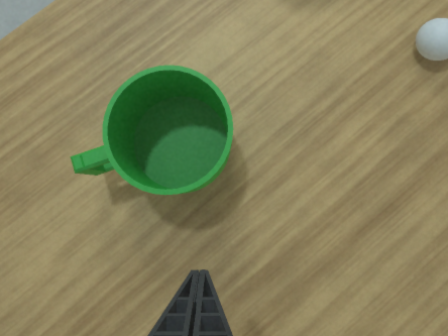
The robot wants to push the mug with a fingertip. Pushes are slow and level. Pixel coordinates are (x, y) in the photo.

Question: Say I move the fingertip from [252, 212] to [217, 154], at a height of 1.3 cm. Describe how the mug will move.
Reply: It slides, and turns counterclockwise by about 10° (seen from above).
